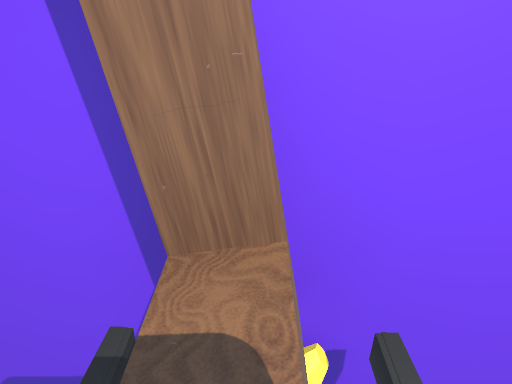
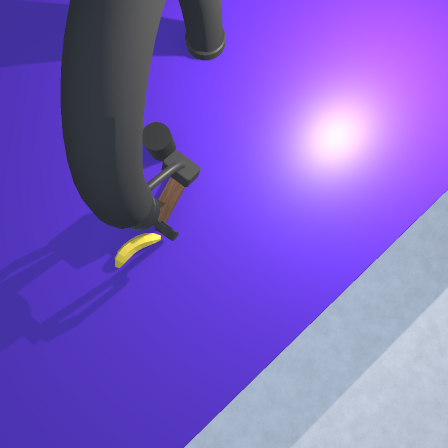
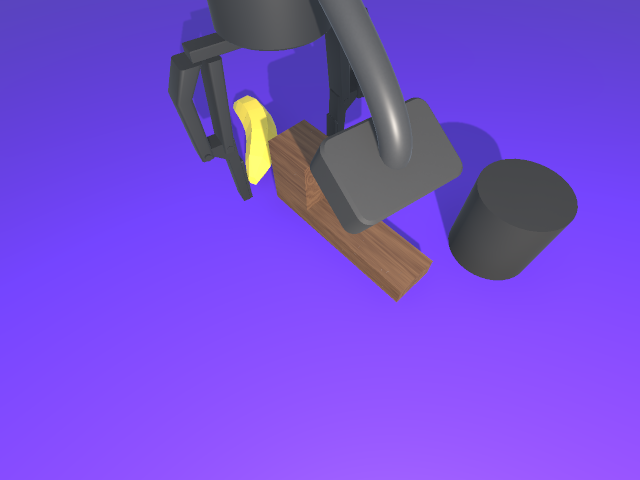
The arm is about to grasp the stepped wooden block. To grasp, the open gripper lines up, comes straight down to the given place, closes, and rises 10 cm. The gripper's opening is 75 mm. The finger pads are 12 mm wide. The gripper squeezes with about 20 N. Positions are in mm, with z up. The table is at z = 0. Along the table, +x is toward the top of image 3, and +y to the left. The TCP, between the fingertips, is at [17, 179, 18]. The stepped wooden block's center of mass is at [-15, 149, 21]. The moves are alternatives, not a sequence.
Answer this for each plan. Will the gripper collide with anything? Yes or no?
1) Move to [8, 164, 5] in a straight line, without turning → No
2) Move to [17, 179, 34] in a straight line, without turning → No
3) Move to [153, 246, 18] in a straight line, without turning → No
